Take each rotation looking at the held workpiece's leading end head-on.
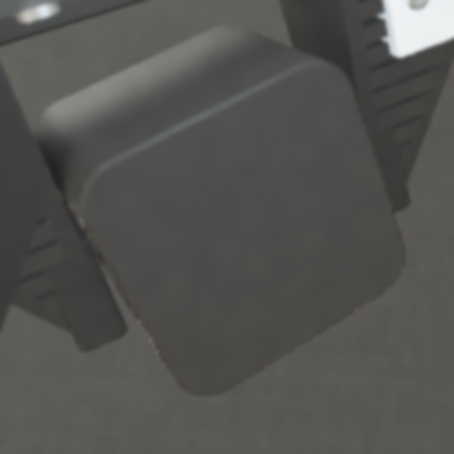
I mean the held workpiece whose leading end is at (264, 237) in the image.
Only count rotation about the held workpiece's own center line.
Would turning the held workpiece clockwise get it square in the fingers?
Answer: Yes
